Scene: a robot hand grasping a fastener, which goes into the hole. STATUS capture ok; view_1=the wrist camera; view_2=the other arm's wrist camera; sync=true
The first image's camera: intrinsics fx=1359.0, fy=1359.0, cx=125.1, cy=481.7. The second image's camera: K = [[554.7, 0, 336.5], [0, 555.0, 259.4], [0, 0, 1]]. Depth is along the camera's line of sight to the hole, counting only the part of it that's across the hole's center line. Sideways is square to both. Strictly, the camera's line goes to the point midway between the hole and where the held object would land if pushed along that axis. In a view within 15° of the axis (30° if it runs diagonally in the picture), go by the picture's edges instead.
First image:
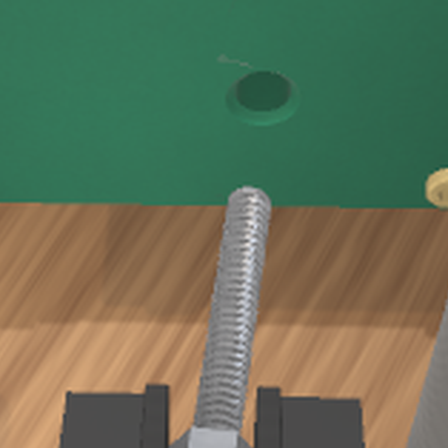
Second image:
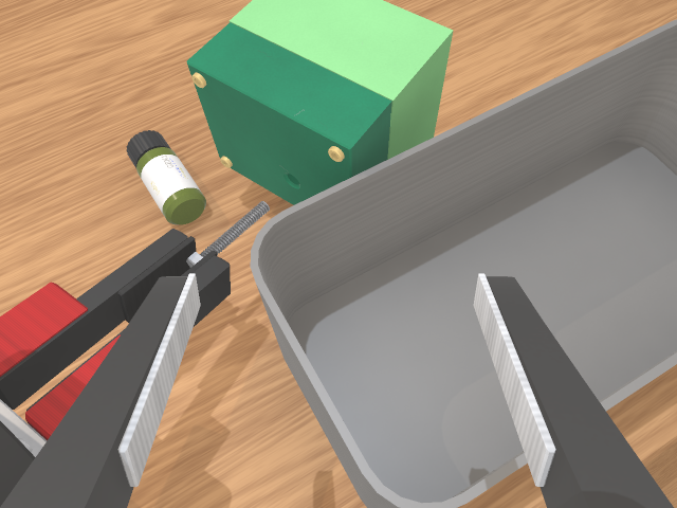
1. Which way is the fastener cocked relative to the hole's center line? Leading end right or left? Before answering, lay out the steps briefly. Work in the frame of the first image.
Leading end at [249, 201]
30 mm back along its center line: [218, 419]
If it were straight, that would be at [246, 433]
The difference has a component of 28.2 px left
At about 9.98 px/mm, that's 28.2 / 9.98 = 2.8 mm
Its back end leans asin(2.8 / 30) = 5° that way, so its leading end points right
So: Right

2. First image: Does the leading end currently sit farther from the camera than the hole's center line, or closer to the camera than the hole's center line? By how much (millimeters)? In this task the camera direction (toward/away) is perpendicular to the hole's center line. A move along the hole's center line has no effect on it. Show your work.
The first image: leading end at [249, 201], hole at [262, 99]
The second image: leading end at [265, 205], hole at [292, 180]
Let g be the gap along the axis, d the offset away from the first image's camera, and s the offset to the right in the first image
s ≈ -1.4 mm
In the first image it looks 11.0 mm out along the axis: 0.72 g + 0.69 d = 11.0
In the second image it looks 14.2 mm out along the axis: 0.91 g + 0.36 d - 0.21 s = 14.2
Solving: g = 15.3 mm, d = 0.0 mm
So: 0.0 mm

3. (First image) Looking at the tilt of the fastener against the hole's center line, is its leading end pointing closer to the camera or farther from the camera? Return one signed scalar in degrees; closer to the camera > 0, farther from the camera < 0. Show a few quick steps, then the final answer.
Leading end at [249, 201]
30 mm back along its center line: [218, 419]
If it were straight, that would be at [246, 433]
The difference has a component of 12.2 px closer to the camera
At about 5.08 px/mm, that's 12.2 / 5.08 = 2.4 mm
Its back end leans asin(2.4 / 30) = 5° that way, so its leading end points farther from the camera
So: -5

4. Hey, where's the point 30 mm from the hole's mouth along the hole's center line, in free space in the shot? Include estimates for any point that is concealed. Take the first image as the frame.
[261, 309]

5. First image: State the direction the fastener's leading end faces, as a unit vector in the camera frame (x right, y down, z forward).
[0.15, -0.83, 0.53]

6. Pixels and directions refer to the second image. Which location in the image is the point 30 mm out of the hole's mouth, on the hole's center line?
[245, 233]

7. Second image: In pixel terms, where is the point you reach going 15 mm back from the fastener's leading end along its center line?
[238, 228]

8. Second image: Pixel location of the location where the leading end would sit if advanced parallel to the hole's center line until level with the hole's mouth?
[289, 179]

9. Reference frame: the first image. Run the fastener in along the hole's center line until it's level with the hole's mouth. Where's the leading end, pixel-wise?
[251, 98]
